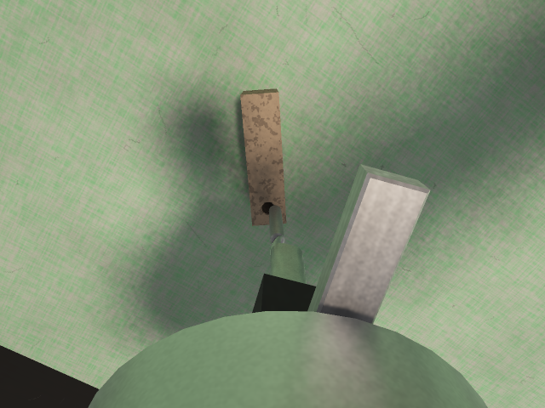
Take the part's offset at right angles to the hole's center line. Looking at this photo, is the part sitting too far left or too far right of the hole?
It's sitting too far right.
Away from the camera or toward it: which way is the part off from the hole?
away
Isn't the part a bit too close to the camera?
No
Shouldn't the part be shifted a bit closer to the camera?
Yes
